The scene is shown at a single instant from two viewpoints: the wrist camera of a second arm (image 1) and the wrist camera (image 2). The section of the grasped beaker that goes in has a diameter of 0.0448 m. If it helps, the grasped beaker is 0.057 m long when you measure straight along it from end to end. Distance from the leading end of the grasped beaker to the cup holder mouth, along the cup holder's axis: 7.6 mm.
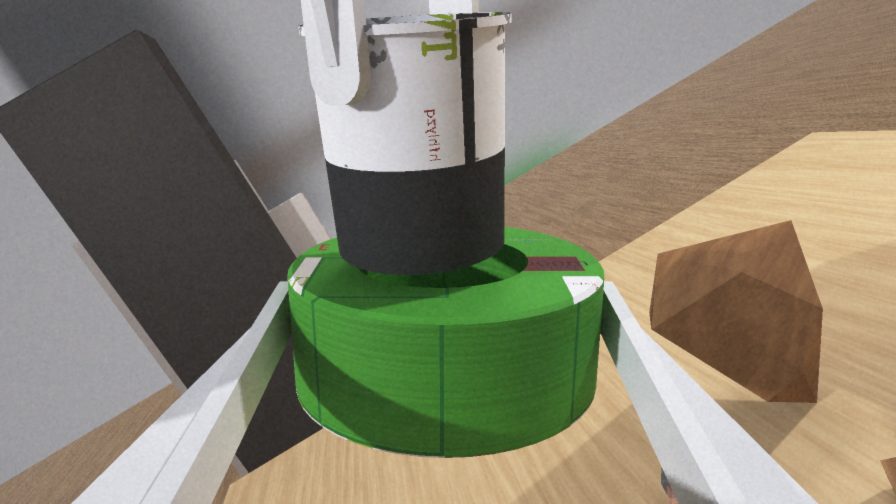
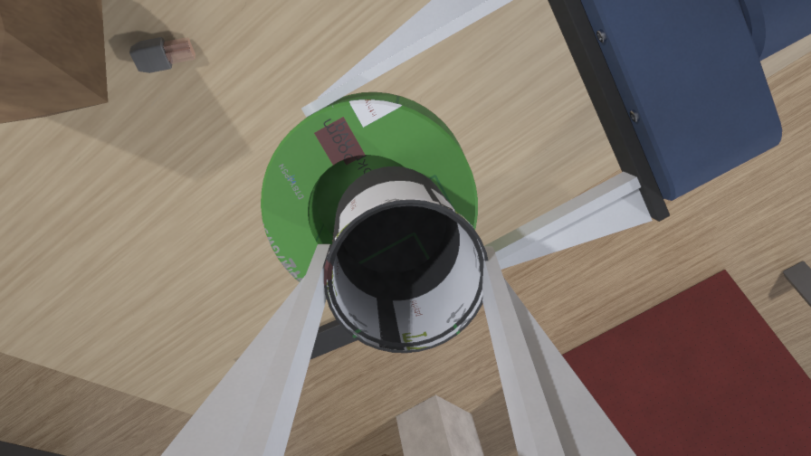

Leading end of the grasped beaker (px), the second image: [392, 222]
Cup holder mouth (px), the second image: [368, 215]
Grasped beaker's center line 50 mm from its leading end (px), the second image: [405, 271]
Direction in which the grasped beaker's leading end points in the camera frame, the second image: [-0.10, -0.32, 0.94]
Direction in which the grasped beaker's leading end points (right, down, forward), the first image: [0.05, 0.93, 0.37]
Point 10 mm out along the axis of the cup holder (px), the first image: [441, 224]
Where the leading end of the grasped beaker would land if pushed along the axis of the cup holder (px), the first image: [422, 267]
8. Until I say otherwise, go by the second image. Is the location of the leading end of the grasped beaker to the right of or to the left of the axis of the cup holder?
Right
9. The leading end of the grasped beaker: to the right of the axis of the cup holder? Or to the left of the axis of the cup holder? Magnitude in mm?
Right, 10.0 mm
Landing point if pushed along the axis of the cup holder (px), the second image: [393, 216]
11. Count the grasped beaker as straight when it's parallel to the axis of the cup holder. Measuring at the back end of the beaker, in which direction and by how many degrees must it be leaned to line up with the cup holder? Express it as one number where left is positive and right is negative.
+6.1°
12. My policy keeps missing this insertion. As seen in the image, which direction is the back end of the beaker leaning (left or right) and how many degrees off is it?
Right, 6.1 degrees
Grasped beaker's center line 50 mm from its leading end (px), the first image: [407, 48]
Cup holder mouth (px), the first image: [441, 258]
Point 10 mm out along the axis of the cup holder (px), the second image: [366, 222]
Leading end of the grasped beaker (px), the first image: [422, 241]
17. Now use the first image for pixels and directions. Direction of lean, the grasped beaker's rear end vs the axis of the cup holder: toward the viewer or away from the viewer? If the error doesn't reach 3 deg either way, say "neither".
Toward
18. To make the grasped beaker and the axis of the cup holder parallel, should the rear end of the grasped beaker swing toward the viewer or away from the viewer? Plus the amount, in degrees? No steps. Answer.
Away, 5.3 deg
